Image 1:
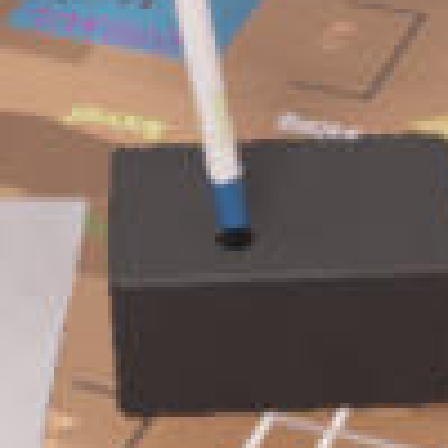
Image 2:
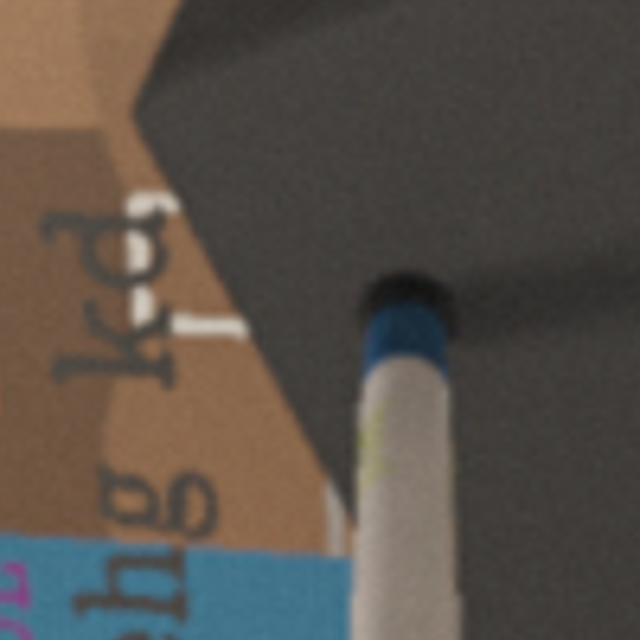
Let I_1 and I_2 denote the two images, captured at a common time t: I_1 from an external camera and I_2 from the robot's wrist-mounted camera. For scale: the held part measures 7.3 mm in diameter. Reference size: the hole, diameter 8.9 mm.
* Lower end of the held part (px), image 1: (235, 225)
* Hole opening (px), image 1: (235, 238)
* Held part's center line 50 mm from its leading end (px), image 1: (198, 36)
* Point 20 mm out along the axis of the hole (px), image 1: (232, 169)
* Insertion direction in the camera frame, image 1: [0.05, 0.81, 0.59]
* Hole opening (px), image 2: (409, 315)
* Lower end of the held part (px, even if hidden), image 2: (405, 336)
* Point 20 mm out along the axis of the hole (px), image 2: (387, 438)
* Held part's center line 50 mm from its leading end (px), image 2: (404, 598)
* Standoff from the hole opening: 3.6 mm
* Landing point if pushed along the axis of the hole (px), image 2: (409, 315)
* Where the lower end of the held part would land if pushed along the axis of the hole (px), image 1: (235, 237)
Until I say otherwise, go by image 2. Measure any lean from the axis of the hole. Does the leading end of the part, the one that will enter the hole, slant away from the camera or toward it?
away
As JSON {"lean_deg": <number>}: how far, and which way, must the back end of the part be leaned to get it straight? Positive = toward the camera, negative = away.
{"lean_deg": -11}
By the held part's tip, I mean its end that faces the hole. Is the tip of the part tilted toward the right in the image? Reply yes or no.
no
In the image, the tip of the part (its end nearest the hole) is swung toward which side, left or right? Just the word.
left
